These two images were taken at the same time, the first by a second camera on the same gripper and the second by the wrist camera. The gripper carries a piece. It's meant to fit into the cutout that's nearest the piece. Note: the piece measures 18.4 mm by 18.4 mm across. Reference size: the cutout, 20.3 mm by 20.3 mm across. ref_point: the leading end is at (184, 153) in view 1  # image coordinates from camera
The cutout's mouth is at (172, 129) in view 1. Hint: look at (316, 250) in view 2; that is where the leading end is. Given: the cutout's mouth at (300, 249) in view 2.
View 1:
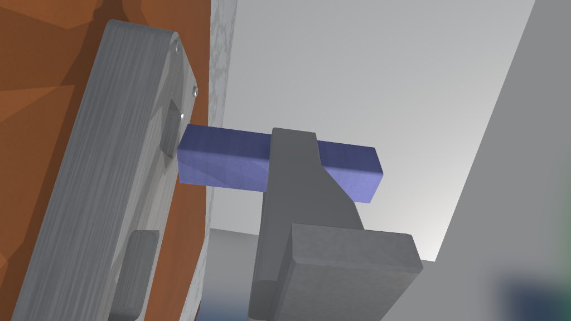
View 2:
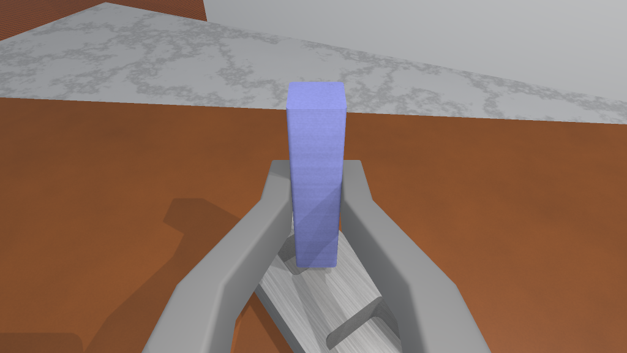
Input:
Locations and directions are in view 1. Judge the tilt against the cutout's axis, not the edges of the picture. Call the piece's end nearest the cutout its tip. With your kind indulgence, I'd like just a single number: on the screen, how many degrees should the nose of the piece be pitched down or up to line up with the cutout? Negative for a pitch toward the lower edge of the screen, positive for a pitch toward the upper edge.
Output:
+3°

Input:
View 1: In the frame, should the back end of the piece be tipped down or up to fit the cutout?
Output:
down

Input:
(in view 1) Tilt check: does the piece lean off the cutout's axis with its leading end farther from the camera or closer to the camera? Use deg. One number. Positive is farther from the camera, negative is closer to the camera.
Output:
-2

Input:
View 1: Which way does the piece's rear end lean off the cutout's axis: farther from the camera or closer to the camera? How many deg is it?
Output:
Farther, 2°

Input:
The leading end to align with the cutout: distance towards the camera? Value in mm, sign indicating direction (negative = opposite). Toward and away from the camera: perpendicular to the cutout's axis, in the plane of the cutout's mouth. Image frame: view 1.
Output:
2

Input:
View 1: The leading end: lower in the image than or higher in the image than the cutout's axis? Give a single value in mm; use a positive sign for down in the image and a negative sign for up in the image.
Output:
9

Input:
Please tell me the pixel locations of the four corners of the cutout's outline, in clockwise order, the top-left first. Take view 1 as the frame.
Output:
(172, 96), (183, 115), (172, 159), (159, 146)

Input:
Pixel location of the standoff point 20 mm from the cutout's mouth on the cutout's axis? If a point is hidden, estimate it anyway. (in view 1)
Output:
(221, 138)

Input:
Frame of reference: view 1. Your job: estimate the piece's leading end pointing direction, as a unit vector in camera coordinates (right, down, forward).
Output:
[-0.99, -0.12, -0.10]

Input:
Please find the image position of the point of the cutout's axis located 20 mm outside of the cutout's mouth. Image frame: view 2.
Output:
(299, 224)

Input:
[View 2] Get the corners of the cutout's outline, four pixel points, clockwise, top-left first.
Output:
(272, 245), (305, 226), (329, 253), (294, 275)

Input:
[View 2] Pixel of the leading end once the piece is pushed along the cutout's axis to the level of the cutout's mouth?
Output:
(316, 257)

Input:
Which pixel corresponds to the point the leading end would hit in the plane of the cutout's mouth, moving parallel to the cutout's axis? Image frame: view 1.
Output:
(170, 150)

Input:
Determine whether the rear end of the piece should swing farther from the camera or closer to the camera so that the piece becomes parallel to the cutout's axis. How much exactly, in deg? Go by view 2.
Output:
Closer, 3°

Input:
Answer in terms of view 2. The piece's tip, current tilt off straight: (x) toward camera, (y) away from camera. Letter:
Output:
x
